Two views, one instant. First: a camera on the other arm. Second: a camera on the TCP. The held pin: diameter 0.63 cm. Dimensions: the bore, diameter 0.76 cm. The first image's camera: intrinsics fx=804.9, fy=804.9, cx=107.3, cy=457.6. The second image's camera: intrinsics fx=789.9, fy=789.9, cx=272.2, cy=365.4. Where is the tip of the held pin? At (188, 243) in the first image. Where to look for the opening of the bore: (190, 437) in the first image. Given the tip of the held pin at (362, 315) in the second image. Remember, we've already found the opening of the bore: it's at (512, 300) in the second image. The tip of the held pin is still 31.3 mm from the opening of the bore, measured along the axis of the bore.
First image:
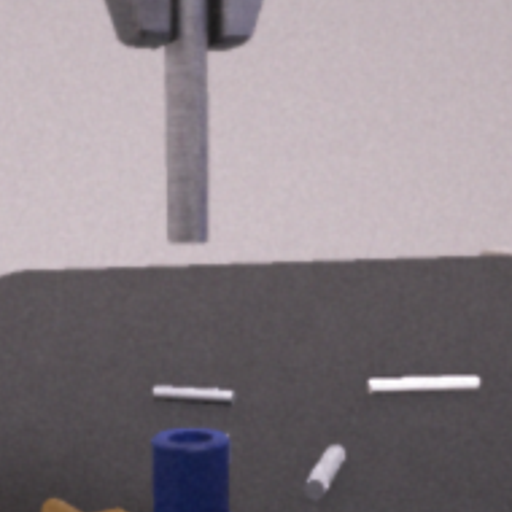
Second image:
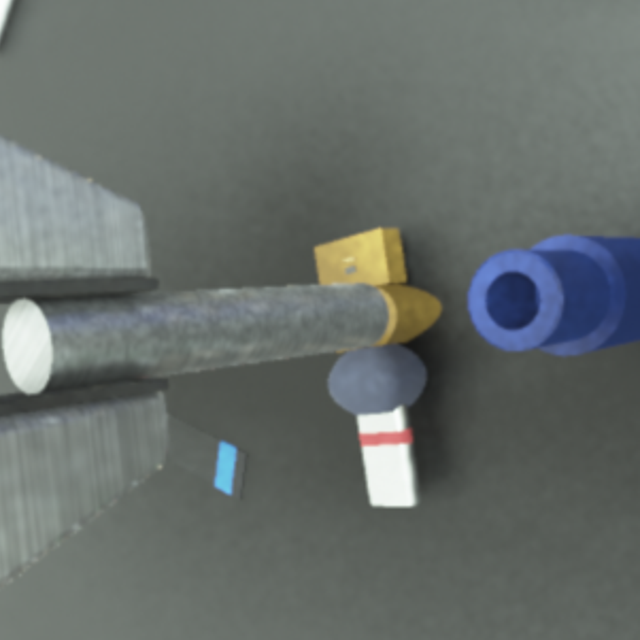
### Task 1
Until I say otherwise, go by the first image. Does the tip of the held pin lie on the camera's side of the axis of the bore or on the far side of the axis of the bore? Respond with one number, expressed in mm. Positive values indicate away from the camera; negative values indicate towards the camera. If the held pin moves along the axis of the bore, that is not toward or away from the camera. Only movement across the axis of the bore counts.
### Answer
0.0
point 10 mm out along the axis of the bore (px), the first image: (189, 378)
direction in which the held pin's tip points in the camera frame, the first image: [0.04, 0.96, 0.29]
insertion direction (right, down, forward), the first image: [0.04, 0.96, 0.29]
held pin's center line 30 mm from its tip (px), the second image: (108, 339)
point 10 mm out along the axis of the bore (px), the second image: (472, 304)
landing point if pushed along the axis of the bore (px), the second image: (512, 300)
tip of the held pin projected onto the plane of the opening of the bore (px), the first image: (190, 437)
